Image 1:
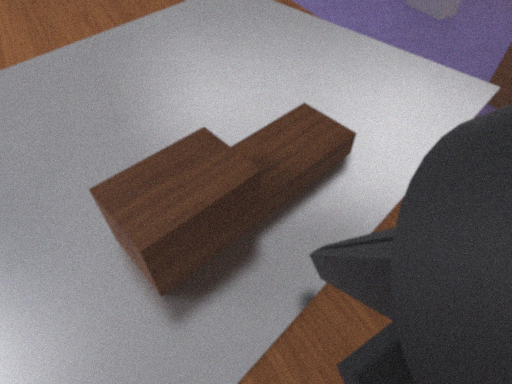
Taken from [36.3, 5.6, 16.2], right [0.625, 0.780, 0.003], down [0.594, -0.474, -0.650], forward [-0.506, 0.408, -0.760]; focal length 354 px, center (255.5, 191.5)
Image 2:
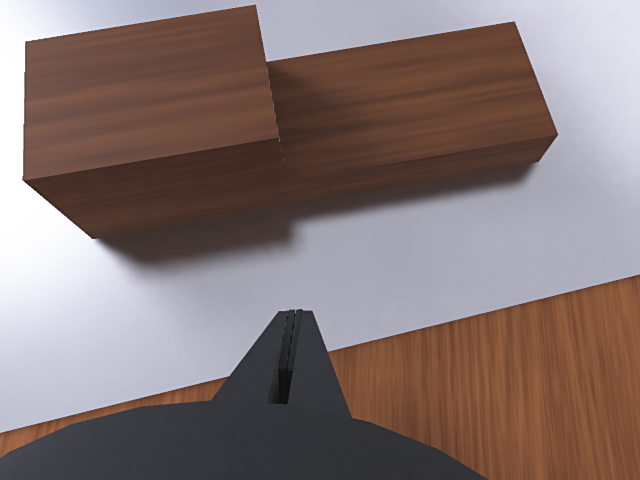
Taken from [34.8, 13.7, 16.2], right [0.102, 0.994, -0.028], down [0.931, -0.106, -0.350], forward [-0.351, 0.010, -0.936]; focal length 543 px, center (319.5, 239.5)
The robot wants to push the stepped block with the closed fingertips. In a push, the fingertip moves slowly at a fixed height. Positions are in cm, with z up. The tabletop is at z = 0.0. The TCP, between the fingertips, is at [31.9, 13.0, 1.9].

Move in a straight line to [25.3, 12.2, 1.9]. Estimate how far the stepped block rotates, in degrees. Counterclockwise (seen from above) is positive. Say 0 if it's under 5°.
0
